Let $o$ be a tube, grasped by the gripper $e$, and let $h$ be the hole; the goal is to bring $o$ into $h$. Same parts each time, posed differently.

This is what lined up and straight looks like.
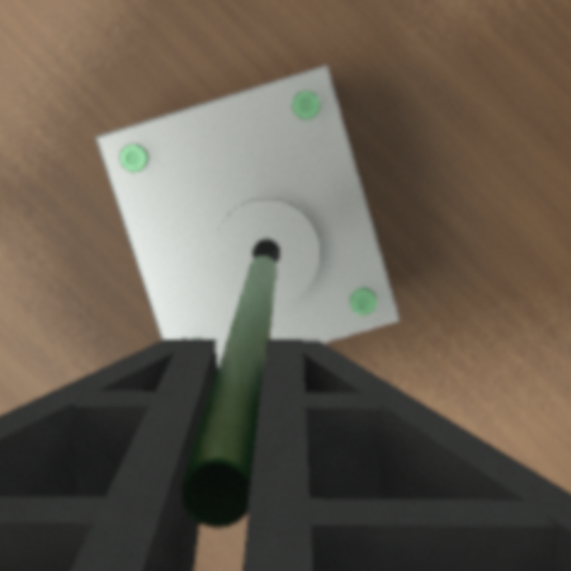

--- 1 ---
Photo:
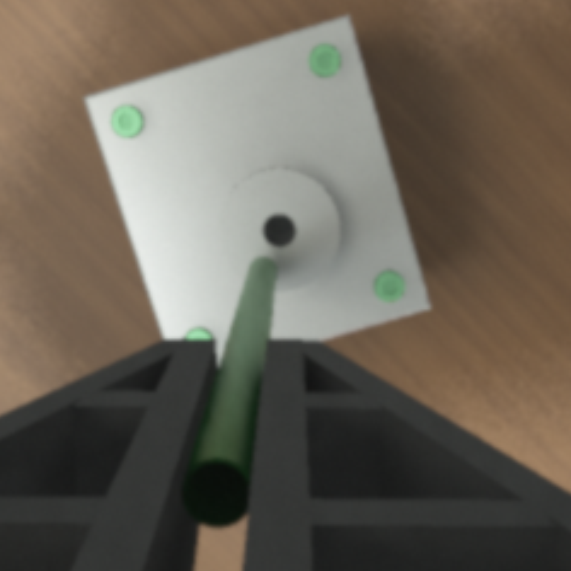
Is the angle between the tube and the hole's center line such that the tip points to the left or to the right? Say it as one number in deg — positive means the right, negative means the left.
0
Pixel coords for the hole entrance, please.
(279, 230)
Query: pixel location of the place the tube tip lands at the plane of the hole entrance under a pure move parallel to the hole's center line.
(263, 269)

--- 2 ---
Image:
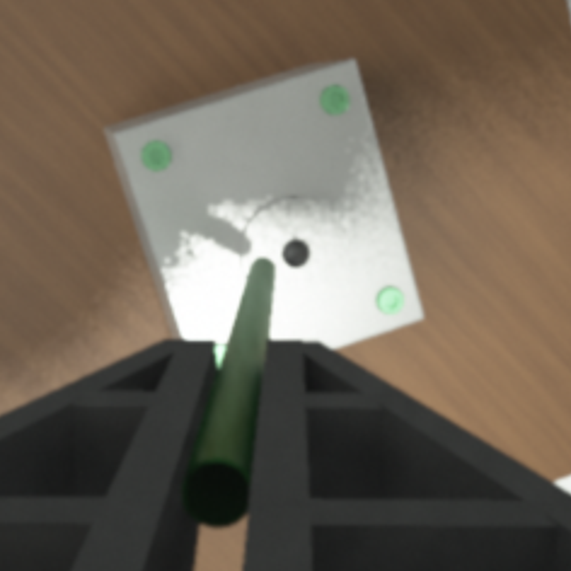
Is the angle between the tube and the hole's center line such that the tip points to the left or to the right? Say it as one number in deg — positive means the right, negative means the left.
11
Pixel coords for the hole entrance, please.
(296, 253)
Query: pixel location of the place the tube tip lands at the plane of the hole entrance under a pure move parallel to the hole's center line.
(243, 255)

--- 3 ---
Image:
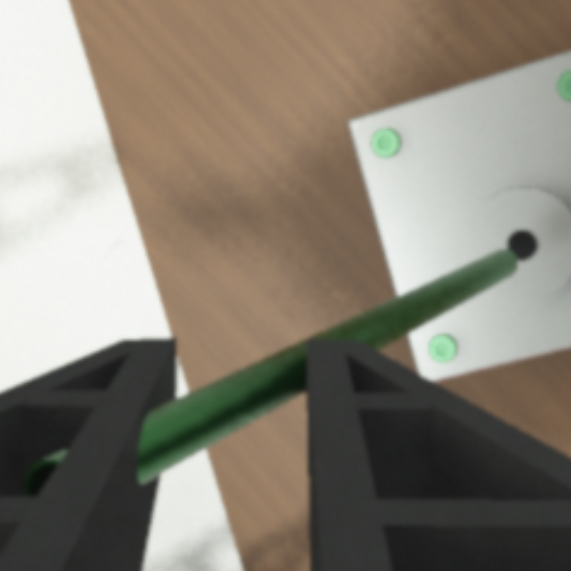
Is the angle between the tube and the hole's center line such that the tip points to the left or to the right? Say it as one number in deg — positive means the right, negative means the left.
10
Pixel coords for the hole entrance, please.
(522, 245)
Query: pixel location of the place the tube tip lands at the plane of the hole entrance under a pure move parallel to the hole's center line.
(510, 252)

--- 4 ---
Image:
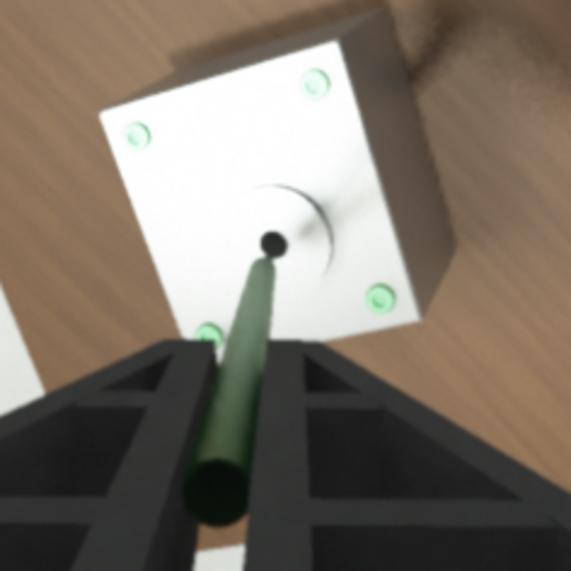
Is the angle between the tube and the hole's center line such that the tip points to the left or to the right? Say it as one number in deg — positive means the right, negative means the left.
-15
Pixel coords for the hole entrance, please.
(273, 244)
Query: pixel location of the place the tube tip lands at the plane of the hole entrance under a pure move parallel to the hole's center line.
(282, 248)
